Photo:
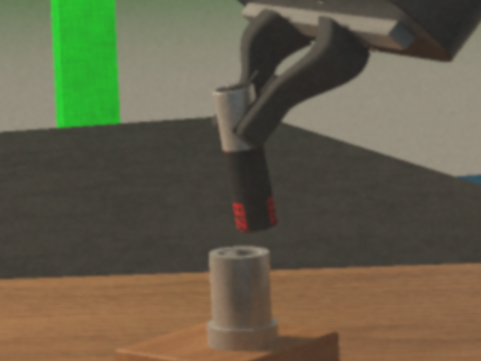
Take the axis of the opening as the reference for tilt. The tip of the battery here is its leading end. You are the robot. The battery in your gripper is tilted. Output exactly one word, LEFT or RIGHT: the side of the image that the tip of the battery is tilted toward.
RIGHT
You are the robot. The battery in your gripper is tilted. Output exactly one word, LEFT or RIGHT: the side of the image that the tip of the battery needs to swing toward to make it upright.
LEFT
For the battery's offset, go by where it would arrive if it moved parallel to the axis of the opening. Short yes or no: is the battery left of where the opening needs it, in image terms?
No
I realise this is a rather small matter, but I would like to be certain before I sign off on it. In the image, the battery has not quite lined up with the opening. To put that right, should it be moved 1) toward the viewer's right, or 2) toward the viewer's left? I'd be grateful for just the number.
2
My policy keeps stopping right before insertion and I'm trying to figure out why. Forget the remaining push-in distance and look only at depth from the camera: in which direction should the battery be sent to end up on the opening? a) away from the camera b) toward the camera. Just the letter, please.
a
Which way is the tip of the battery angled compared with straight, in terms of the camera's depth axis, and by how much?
Away from the camera, 4°
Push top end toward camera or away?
away
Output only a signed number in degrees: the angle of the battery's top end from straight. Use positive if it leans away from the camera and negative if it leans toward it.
-4
